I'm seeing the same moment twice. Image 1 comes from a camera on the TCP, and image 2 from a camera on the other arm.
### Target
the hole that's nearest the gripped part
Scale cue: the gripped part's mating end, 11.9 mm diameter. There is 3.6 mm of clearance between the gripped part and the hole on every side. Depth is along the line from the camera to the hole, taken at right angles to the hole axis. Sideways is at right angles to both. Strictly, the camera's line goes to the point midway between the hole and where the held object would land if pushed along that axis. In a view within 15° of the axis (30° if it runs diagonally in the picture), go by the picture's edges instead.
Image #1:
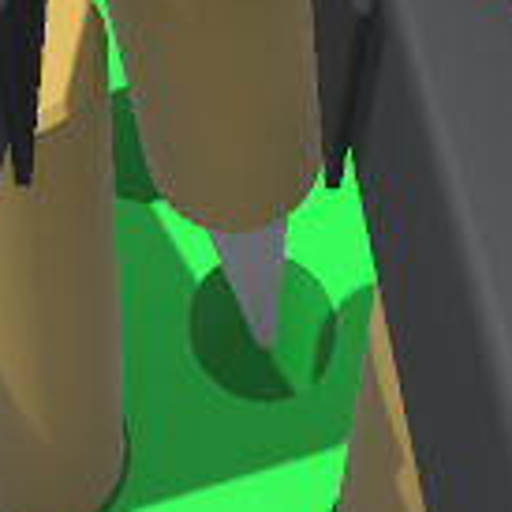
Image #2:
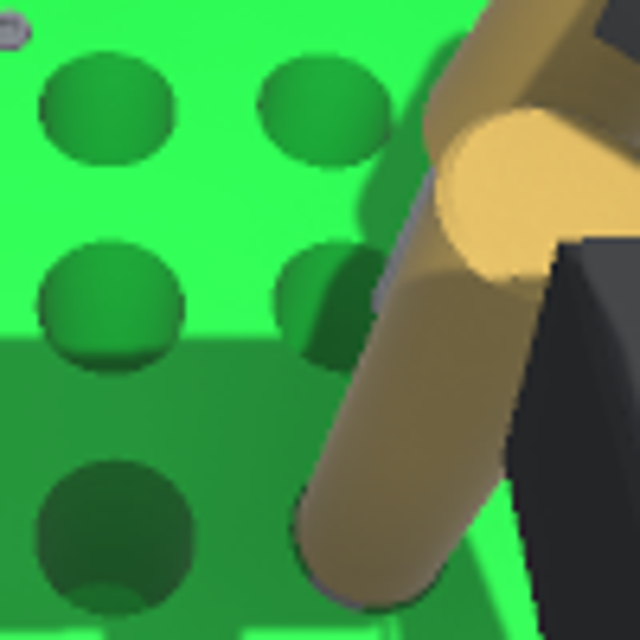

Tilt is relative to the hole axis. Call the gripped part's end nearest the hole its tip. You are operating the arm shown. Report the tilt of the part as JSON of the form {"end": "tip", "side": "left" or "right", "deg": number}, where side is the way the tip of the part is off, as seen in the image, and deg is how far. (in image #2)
{"end": "tip", "side": "left", "deg": 6}

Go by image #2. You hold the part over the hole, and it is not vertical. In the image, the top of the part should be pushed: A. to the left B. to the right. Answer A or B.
A

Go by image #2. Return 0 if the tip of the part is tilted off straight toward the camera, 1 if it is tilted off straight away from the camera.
1

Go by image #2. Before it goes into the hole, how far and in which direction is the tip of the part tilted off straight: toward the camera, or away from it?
7° away from the camera

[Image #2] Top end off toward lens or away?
toward

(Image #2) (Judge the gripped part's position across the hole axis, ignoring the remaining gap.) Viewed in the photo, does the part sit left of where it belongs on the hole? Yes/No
No

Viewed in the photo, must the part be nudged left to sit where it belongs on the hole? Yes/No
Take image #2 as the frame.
Yes

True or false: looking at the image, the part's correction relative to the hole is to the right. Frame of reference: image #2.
False
